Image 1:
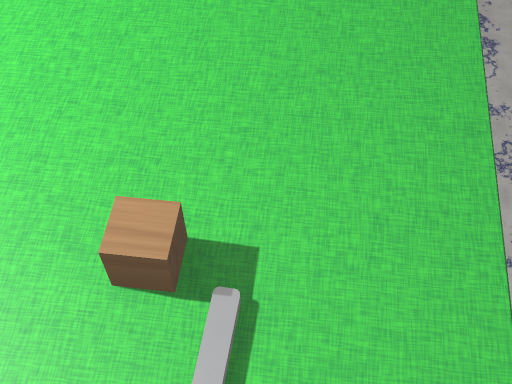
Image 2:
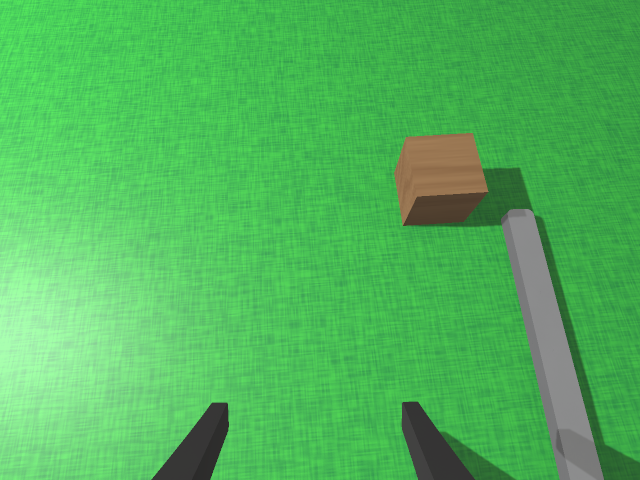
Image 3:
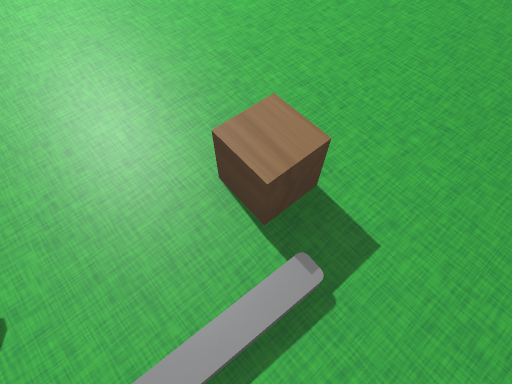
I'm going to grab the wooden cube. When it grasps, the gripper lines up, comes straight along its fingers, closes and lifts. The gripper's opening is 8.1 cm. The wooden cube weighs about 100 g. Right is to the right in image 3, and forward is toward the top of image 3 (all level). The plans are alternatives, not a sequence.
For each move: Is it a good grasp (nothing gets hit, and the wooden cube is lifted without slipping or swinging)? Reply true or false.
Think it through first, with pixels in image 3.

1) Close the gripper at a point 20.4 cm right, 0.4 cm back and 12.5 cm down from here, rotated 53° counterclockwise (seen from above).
Open fingertips: (214, 216) and (319, 217)
Their height above the table: -0.6 cm
Way in: a finger hits the table at (322, 225).
Answer: false

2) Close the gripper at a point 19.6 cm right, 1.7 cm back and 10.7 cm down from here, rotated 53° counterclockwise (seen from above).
Open fingertips: (198, 219) and (314, 221)
Their height above the table: 1.2 cm
Way in: clear.
The fingers overlap it by 0.6 cm from their tips.
They meet a corner or a slope.
That's too steep for friction to hold.
Answer: false
